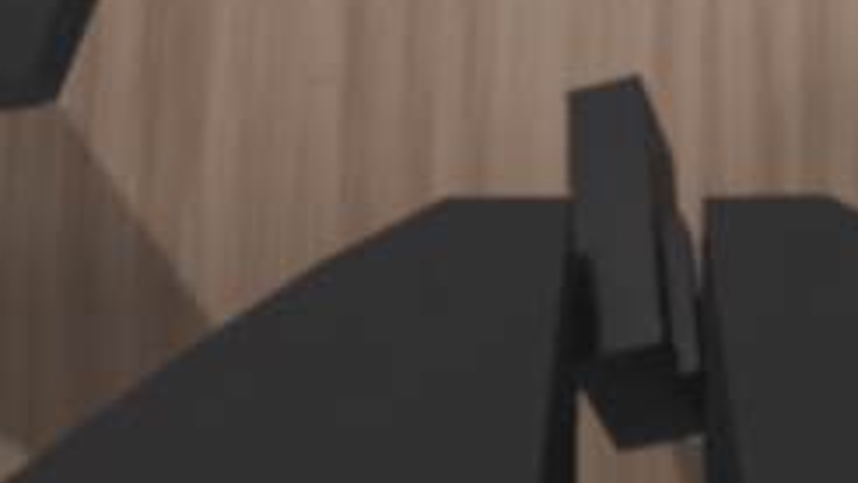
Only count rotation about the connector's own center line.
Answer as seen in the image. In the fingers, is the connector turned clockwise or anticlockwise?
anticlockwise
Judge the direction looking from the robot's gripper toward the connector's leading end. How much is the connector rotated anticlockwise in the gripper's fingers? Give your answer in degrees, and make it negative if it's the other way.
+16
